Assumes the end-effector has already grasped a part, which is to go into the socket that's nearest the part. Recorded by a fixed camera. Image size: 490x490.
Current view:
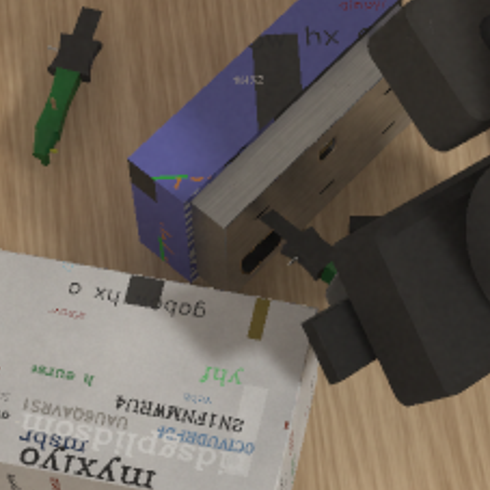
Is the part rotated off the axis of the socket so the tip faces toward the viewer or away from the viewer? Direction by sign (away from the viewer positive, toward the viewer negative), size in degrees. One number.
0

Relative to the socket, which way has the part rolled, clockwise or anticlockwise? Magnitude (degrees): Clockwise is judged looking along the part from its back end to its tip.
Unclear from this view: somewhere between 45 deg clockwise and 2 deg clockwise. I'd look again from closer, or from another side.
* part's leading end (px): (265, 215)
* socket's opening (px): (262, 212)
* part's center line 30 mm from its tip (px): (331, 267)
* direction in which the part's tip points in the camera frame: [-0.74, -0.62, 0.28]
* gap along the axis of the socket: 1.4 mm
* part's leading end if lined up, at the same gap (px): (265, 215)
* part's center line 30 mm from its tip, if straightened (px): (331, 266)
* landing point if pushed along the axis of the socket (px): (262, 212)
